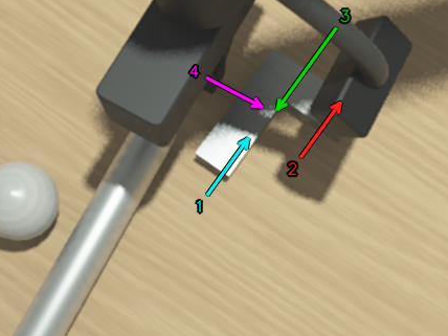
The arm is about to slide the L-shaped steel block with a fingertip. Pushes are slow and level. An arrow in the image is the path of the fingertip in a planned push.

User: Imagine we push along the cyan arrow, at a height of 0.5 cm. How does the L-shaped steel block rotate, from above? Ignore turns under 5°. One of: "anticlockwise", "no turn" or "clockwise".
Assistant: no turn
